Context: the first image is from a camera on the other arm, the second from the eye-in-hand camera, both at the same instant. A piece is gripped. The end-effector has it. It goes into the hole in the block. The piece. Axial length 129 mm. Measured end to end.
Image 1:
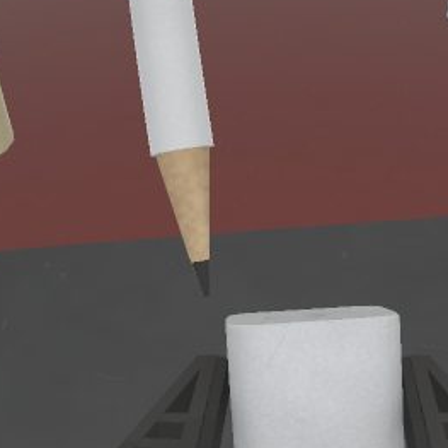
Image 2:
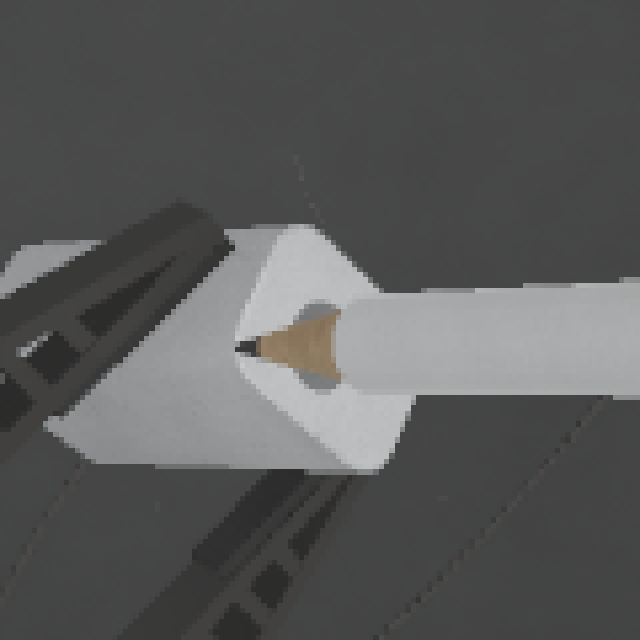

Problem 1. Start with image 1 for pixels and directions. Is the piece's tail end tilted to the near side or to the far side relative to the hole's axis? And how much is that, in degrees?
5 deg to the near side
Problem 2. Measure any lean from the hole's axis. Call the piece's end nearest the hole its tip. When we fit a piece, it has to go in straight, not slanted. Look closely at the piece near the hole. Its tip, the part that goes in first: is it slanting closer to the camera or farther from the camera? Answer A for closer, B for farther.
B
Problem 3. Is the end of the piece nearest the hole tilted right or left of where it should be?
right
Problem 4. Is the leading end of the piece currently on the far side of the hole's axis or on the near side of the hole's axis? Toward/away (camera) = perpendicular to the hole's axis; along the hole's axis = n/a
near side
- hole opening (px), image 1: [294, 316]
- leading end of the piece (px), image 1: [206, 296]
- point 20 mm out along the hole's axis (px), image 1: [289, 219]
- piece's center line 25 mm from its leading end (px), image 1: [184, 164]
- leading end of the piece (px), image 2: [237, 348]
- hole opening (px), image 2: [321, 346]
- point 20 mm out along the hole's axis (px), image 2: [428, 344]
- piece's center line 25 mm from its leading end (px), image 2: [358, 345]
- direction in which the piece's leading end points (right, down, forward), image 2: [-0.73, -0.04, 0.69]
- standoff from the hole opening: 6.1 mm
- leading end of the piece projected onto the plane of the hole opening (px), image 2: [205, 348]
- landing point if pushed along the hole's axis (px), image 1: [208, 328]
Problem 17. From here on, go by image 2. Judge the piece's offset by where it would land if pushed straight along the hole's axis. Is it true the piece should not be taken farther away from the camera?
No
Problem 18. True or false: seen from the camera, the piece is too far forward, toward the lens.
True
